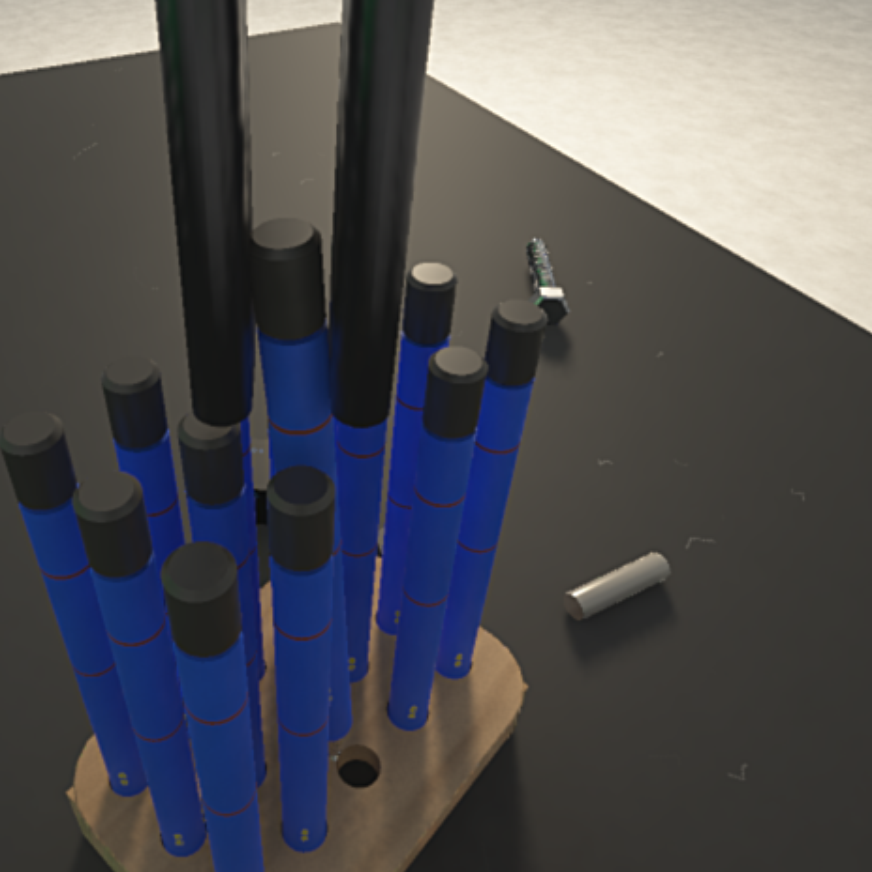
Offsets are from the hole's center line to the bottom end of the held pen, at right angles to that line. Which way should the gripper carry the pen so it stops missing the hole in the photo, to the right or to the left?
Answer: It should carry it to the right.

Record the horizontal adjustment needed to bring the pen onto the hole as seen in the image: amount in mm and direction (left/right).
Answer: 5.7 mm right

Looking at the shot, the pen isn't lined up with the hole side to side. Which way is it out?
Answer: Left

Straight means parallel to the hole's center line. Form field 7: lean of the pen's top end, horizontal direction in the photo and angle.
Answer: Left, 4°

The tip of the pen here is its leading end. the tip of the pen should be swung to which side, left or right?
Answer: left

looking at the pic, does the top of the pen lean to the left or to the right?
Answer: left
